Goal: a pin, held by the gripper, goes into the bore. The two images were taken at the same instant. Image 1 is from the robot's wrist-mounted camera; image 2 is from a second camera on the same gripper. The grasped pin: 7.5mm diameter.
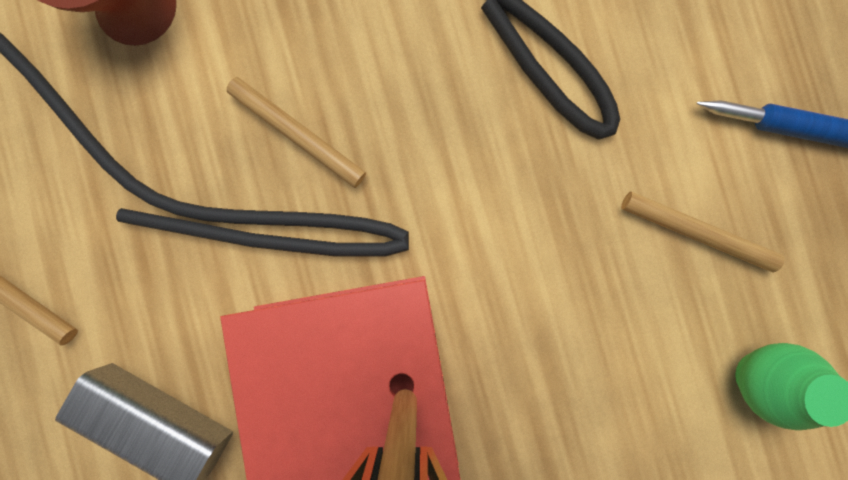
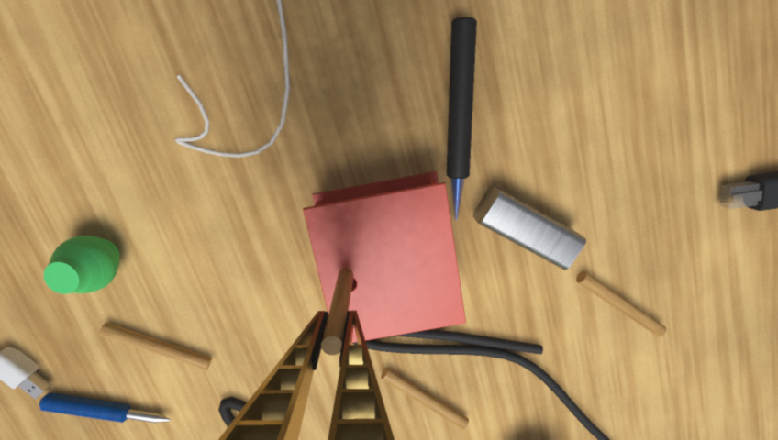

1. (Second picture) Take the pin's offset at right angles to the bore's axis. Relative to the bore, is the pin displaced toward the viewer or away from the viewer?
Toward the viewer

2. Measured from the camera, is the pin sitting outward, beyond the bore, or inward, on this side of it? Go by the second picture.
Inward

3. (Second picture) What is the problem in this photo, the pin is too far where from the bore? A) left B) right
A
